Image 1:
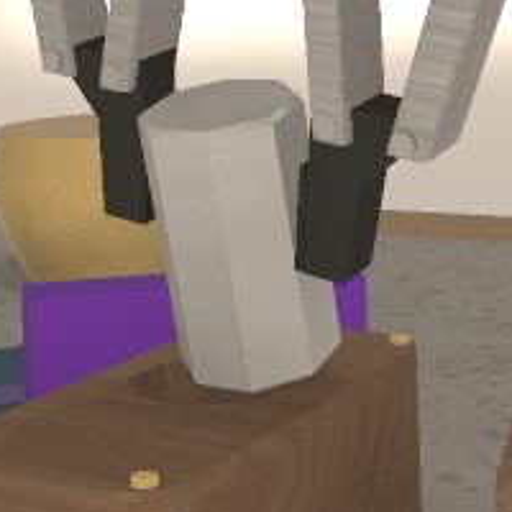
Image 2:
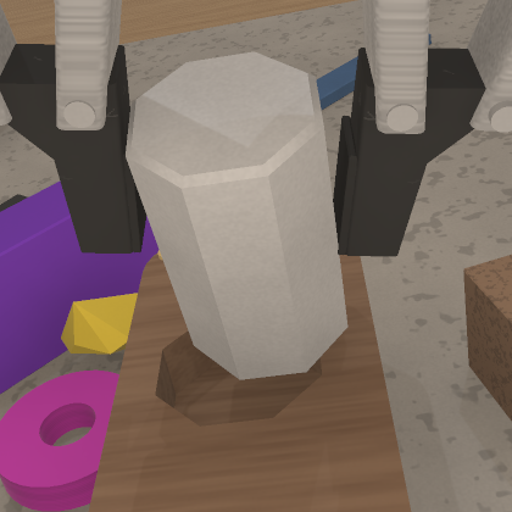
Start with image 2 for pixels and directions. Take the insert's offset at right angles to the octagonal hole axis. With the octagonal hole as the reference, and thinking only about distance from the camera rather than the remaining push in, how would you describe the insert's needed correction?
Closer to the camera

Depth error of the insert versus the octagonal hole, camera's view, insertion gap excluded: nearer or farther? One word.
farther

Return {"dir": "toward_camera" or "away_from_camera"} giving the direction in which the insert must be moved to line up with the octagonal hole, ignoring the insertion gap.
{"dir": "toward_camera"}

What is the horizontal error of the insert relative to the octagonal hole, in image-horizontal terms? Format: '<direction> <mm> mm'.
right 7.9 mm

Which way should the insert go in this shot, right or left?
It should go left.

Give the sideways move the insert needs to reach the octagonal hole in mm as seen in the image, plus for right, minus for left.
-7.9 mm

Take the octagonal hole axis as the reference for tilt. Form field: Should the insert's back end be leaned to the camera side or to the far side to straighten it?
The back end should be leaned 16° to the far side.

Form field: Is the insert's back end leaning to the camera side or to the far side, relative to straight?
The back end leans 16° to the camera side.

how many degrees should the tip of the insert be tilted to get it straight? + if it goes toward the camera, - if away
+16°
